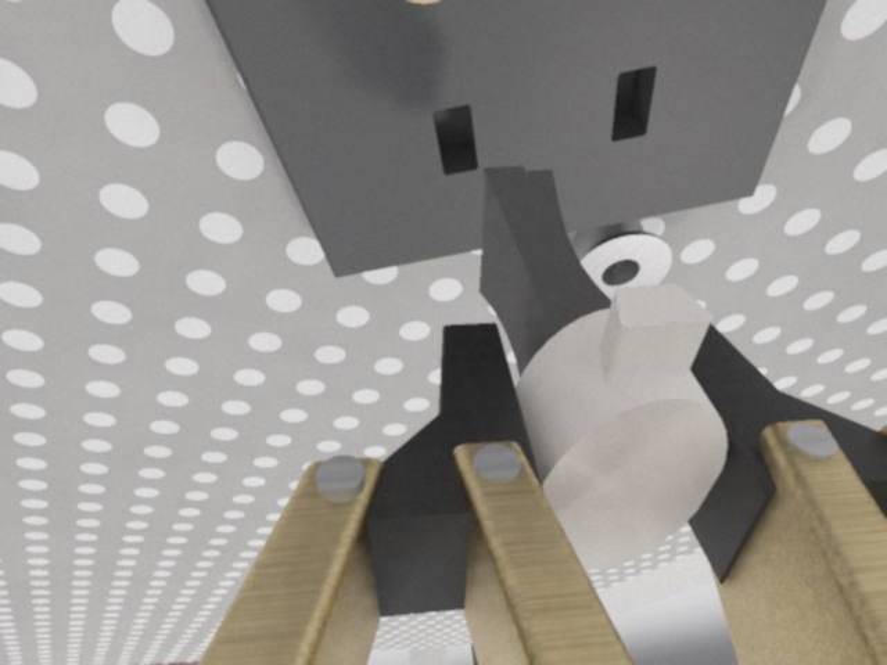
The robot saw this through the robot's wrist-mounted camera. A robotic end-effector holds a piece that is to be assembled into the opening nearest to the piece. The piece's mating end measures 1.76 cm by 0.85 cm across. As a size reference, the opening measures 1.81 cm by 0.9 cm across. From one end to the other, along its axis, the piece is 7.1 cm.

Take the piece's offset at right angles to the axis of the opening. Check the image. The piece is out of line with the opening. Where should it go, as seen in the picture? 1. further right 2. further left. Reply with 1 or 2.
2
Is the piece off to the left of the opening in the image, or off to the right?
It's off to the right.
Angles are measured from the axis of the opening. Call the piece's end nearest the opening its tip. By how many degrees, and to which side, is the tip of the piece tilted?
4° to the left
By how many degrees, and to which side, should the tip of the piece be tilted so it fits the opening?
4° to the right
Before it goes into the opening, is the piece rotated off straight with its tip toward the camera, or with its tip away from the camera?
It's rotated with its tip away from the camera.
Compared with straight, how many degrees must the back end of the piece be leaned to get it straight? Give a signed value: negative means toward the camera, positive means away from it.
+10°
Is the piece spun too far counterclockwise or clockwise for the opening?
Clockwise
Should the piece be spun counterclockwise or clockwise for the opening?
Counterclockwise
